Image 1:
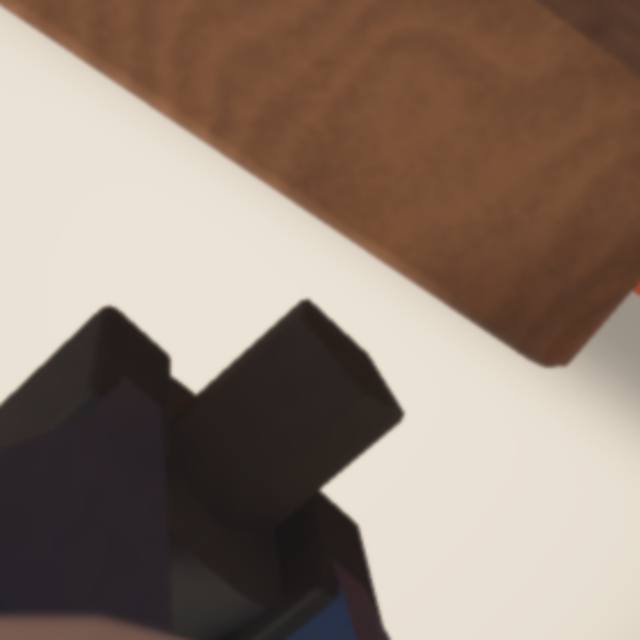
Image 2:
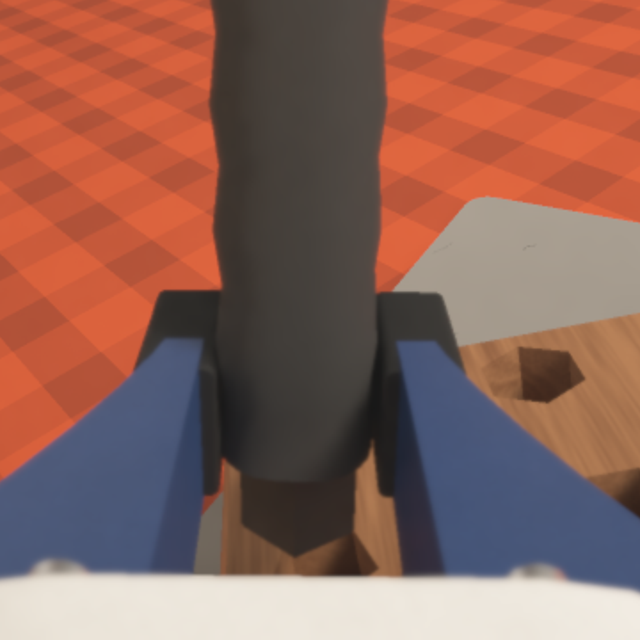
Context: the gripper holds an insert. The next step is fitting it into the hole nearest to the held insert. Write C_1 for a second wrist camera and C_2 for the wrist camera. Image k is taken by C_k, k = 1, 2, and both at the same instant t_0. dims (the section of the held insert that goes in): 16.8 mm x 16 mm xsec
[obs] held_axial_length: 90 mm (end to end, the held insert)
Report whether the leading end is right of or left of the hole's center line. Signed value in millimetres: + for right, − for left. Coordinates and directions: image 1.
+2.3
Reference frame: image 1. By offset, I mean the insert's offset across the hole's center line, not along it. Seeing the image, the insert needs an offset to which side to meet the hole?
The left
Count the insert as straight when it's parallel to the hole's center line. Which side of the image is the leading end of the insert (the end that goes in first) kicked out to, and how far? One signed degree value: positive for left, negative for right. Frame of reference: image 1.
-11°
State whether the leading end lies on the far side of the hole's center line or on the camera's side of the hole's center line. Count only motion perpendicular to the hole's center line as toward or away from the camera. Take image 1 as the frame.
camera's side
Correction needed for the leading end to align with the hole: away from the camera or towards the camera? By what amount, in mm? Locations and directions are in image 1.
away, 1.8 mm
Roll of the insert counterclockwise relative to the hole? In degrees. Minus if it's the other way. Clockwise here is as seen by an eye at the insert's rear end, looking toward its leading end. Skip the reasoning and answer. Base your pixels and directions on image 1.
-7
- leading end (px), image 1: (350, 354)
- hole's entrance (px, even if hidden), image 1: (405, 247)
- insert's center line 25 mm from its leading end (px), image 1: (180, 502)
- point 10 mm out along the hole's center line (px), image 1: (346, 322)
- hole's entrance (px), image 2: (322, 565)
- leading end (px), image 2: (298, 518)
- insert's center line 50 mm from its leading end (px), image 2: (302, 210)
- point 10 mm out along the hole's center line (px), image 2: (311, 515)
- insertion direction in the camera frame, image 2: [0.18, 0.91, 0.38]
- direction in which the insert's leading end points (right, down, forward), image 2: [-0.01, 0.93, 0.37]
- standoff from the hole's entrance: 12.0 mm
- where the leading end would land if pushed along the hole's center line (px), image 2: (312, 578)
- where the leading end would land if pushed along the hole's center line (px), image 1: (421, 263)
